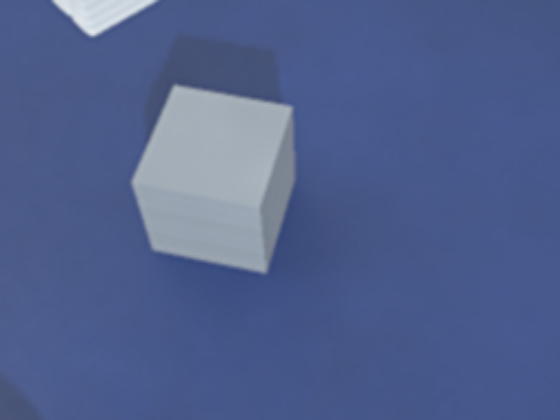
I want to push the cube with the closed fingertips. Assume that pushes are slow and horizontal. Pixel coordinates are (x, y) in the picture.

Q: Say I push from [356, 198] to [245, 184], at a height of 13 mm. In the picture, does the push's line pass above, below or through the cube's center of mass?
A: Through it

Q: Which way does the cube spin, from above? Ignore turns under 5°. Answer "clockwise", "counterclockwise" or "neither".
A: neither
